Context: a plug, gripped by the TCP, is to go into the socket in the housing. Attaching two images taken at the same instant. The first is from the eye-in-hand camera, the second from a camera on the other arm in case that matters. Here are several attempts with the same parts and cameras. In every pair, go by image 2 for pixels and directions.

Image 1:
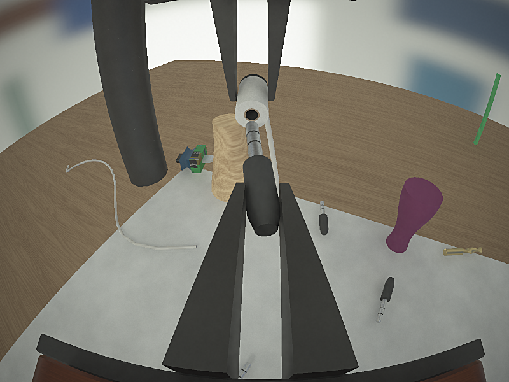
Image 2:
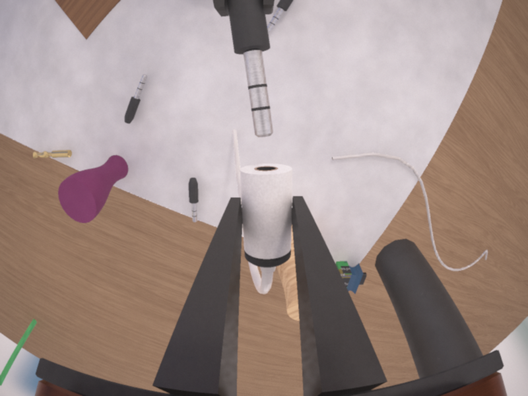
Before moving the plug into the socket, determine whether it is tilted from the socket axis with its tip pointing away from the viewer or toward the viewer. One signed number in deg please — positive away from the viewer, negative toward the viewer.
1

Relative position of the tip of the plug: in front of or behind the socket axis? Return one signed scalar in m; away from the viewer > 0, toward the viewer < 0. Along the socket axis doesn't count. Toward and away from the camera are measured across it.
-0.0014

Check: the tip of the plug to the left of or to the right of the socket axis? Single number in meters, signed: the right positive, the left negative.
-0.0003

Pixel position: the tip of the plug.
(264, 136)

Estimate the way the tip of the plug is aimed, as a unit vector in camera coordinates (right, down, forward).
[0.13, 0.94, 0.32]

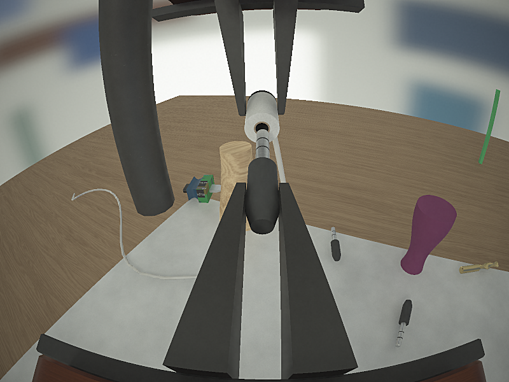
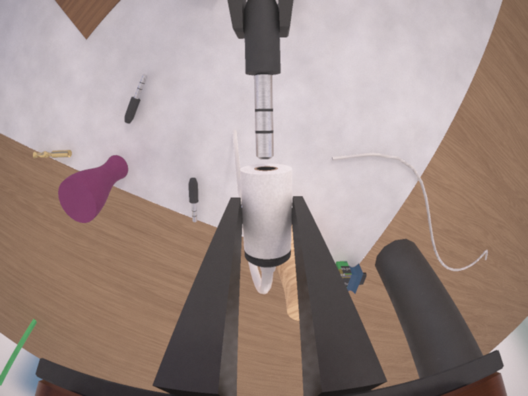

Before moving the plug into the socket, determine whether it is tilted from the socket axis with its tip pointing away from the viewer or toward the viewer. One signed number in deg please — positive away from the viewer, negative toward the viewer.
0

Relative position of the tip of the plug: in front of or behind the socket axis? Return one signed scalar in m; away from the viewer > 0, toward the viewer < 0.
0.0011

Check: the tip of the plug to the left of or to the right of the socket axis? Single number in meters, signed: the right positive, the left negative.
-0.0003

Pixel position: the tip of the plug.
(264, 158)

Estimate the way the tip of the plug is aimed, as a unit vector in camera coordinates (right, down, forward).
[0.02, 0.95, 0.31]

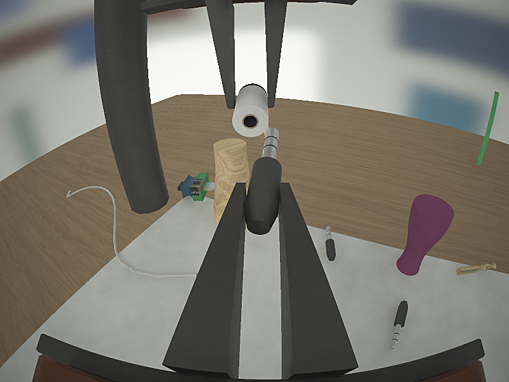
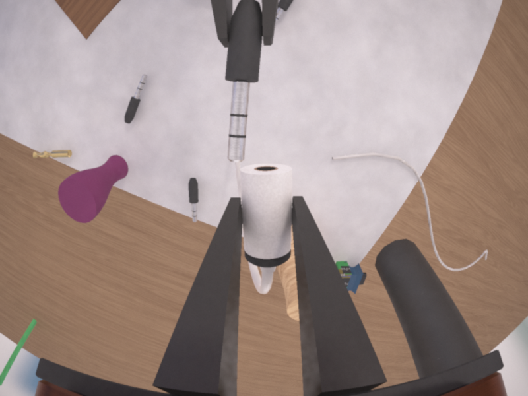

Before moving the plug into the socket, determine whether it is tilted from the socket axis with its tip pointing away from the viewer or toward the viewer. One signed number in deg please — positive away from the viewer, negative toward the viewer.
-1

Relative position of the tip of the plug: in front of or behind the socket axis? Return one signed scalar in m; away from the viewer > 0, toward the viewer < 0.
0.0060

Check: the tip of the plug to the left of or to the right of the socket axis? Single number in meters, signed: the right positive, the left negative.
-0.0108

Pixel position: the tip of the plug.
(235, 161)

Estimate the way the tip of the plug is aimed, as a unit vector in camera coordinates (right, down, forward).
[-0.08, 0.95, 0.29]

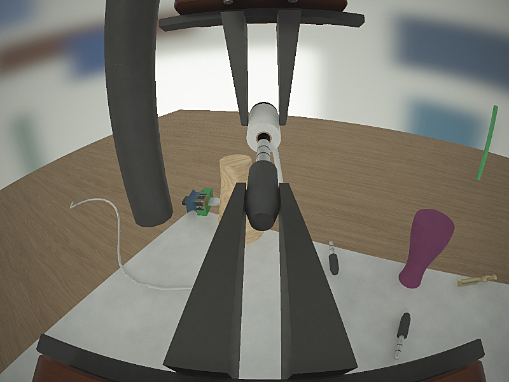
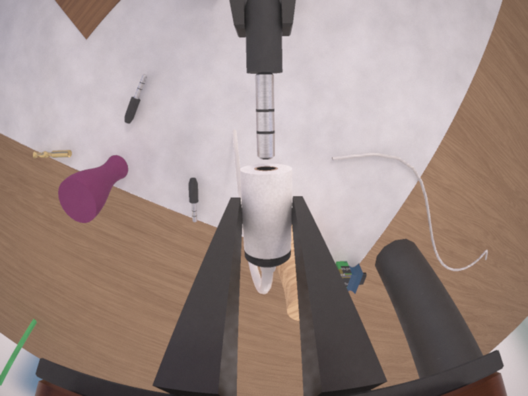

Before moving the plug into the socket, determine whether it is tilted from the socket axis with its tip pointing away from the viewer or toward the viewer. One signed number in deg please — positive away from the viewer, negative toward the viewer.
4

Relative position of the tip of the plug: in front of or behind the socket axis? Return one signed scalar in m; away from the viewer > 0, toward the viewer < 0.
0.0013

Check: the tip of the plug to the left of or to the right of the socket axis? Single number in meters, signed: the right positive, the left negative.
0.0001

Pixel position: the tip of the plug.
(266, 158)

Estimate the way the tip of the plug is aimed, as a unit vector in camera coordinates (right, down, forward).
[0.02, 0.93, 0.37]

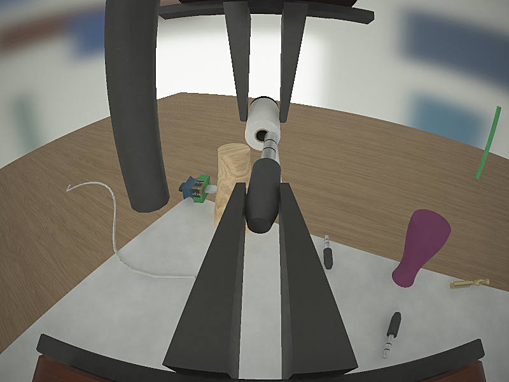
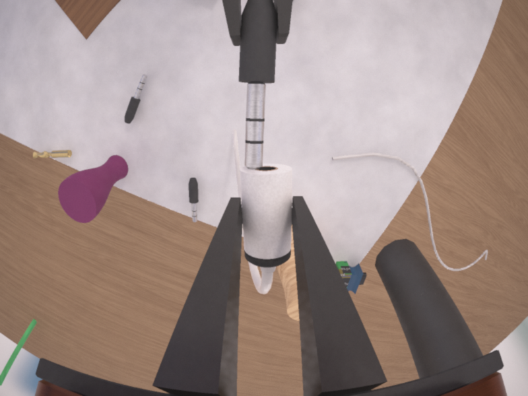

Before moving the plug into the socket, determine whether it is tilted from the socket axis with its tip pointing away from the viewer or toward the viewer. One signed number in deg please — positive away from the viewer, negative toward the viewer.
1

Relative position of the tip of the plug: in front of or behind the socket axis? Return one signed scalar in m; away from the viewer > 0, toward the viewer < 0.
-0.0001

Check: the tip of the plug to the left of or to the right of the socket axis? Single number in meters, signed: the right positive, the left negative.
-0.0044

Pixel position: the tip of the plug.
(253, 168)

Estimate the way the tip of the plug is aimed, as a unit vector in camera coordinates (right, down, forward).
[-0.04, 0.94, 0.33]

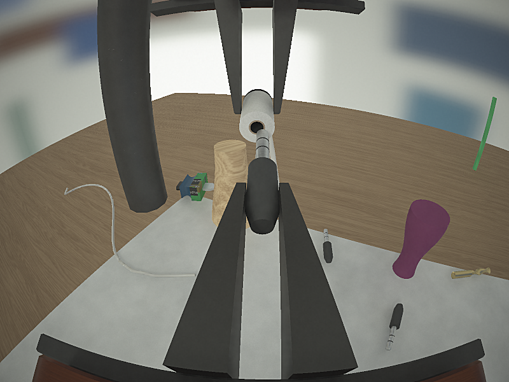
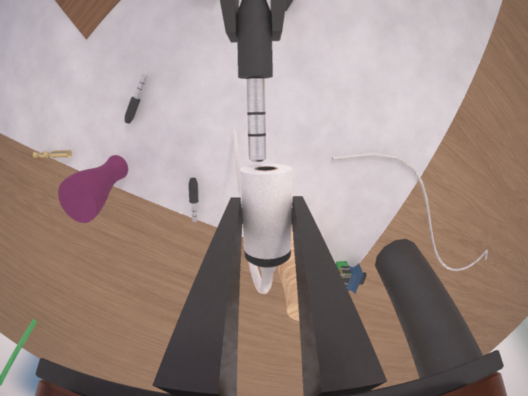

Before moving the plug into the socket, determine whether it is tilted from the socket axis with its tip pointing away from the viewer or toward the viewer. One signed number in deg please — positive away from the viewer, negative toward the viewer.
0

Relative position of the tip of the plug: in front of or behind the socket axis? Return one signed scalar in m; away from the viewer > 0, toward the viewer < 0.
0.0024

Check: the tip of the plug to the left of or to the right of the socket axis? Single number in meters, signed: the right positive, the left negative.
-0.0029

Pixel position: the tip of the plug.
(257, 160)

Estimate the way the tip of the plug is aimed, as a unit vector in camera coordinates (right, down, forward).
[0.02, 0.95, 0.31]
